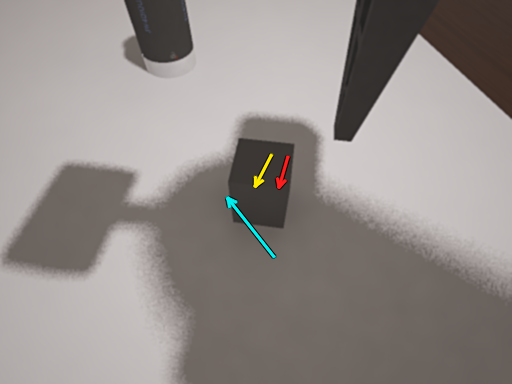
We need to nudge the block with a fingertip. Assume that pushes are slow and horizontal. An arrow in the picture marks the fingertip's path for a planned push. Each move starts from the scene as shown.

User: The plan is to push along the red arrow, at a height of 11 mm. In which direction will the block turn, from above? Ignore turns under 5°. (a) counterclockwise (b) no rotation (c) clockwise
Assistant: c

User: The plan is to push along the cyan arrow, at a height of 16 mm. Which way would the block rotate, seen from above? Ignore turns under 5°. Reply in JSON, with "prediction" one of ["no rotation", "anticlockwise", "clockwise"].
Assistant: {"prediction": "clockwise"}
